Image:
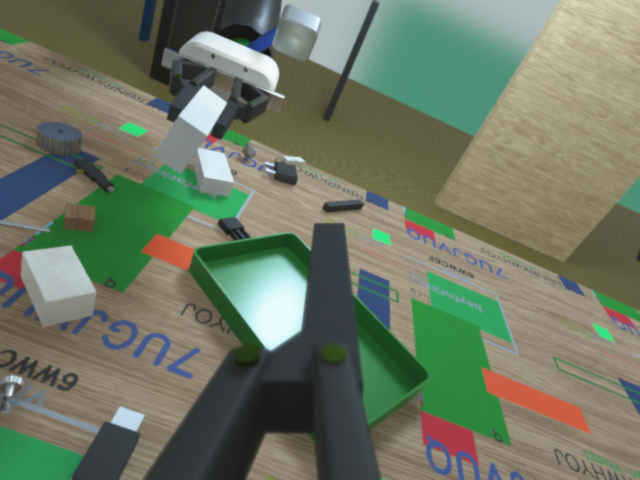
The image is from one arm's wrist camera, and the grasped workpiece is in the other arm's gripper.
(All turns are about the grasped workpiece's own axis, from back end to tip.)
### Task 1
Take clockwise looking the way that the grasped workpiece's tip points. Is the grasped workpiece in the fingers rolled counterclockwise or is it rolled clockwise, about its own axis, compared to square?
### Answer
Counterclockwise

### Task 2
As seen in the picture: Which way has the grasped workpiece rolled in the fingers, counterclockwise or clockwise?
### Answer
Clockwise

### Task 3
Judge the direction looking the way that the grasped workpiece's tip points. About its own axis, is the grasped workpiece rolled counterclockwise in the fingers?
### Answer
Yes
